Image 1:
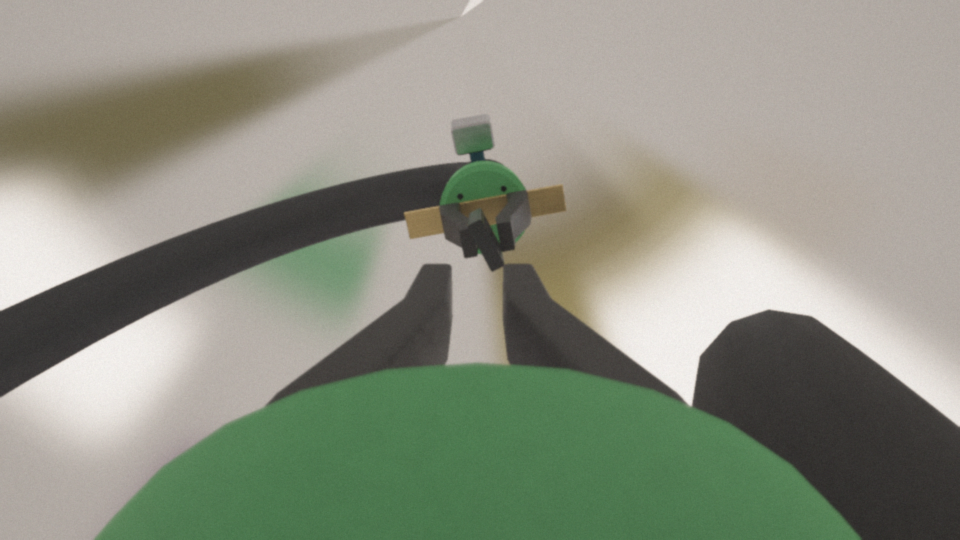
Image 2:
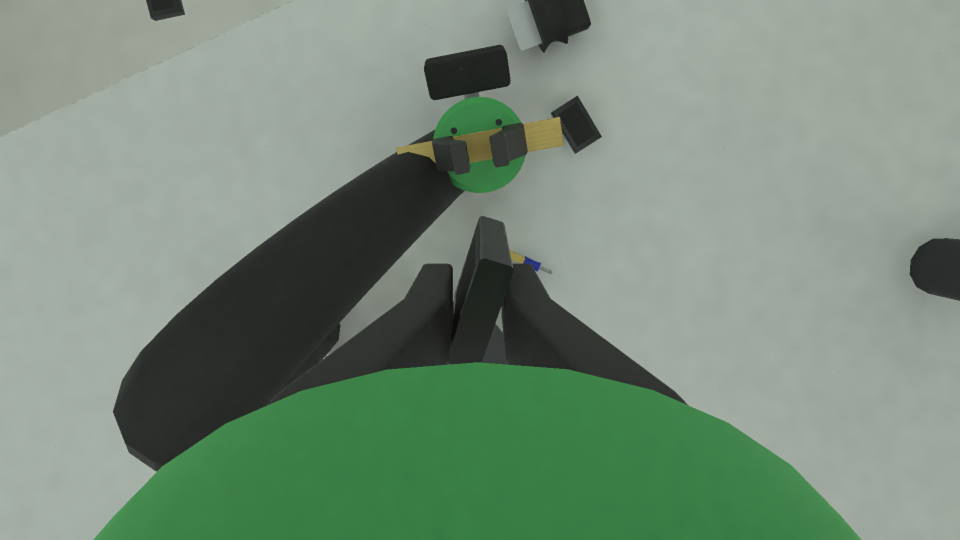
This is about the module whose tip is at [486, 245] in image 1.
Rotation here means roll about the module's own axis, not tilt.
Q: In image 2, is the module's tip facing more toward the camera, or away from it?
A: Away
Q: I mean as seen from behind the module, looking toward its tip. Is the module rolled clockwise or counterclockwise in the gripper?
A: Clockwise
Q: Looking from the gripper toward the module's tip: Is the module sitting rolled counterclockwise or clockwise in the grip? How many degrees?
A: Clockwise, 17 degrees
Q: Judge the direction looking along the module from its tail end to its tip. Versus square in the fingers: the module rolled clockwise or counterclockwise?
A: Clockwise
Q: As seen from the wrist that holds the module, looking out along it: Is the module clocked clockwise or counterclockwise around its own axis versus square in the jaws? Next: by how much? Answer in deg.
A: Clockwise, 17 degrees
